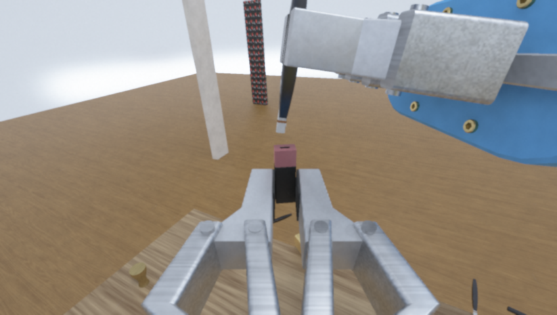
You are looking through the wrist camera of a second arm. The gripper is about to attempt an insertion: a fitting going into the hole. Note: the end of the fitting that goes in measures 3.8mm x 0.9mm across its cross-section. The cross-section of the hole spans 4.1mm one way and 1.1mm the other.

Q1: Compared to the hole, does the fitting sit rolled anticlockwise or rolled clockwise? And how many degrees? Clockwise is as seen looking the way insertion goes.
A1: Unclear from this view: probably between 42 deg clockwise and 8 deg anticlockwise. I'd look again from closer, or from another side.
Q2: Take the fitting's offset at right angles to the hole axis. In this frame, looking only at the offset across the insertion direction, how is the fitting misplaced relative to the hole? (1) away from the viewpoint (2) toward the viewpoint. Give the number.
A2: 1
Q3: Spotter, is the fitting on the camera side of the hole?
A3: No
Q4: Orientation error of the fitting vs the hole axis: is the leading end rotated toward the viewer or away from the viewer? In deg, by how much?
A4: 6 deg toward
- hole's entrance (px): (284, 147)
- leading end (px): (280, 132)
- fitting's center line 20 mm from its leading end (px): (287, 82)
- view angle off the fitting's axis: 73 deg
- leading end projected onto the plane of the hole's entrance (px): (280, 145)
